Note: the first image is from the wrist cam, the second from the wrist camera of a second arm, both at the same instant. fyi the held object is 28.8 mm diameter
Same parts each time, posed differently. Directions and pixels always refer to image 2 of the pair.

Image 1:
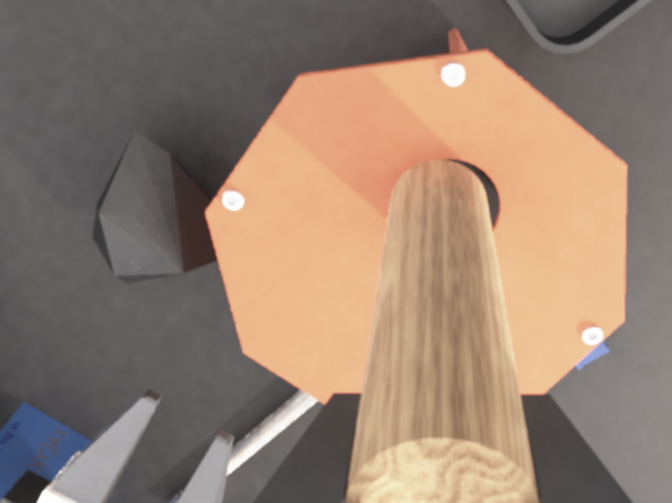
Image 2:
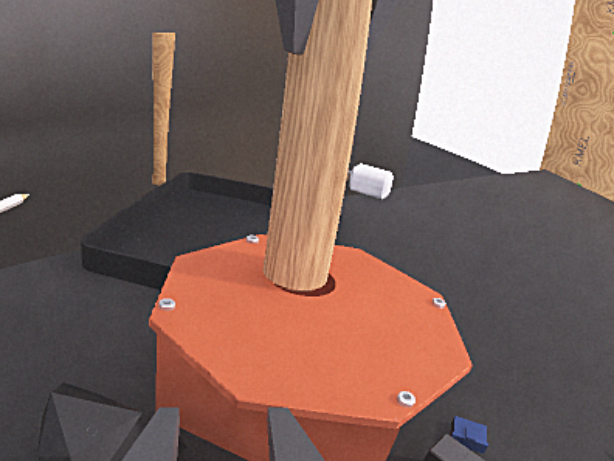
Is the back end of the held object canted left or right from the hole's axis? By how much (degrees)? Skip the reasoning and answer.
0 degrees
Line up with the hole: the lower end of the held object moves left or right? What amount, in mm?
3 mm right
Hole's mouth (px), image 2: [301, 278]

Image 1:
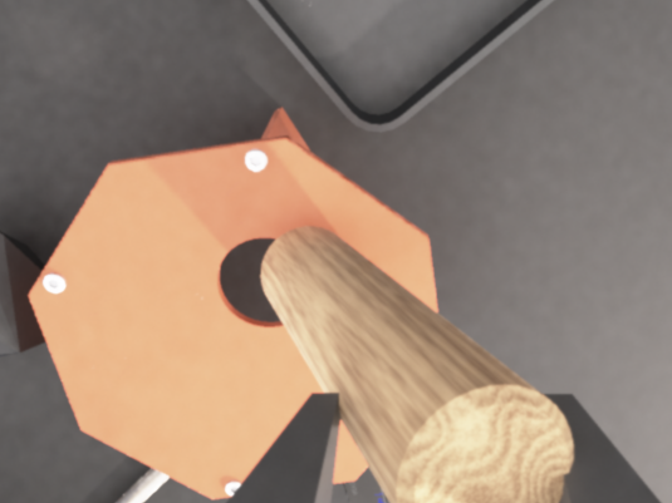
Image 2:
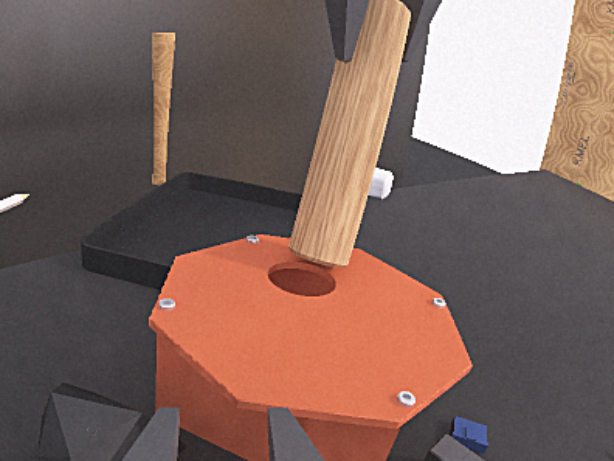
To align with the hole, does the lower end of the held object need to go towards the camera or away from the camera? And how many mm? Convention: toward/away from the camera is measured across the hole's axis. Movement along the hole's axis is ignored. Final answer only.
13 mm towards
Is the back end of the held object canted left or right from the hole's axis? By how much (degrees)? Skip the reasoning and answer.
6 degrees right
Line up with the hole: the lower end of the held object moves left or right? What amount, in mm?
5 mm left
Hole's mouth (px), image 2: [301, 278]

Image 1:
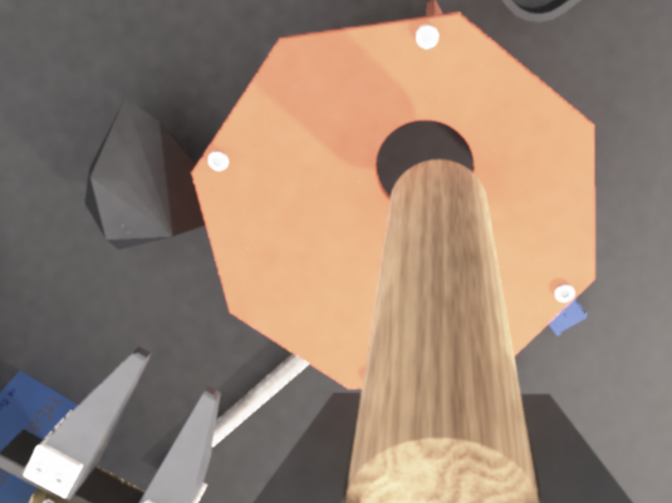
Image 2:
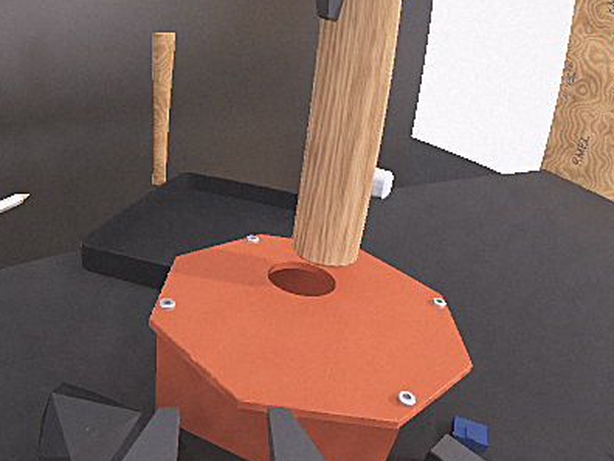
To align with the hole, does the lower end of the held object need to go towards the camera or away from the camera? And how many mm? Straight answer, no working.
1 mm away
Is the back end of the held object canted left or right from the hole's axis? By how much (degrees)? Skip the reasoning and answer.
0 degrees
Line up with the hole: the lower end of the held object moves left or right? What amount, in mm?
7 mm left
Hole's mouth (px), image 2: [301, 278]
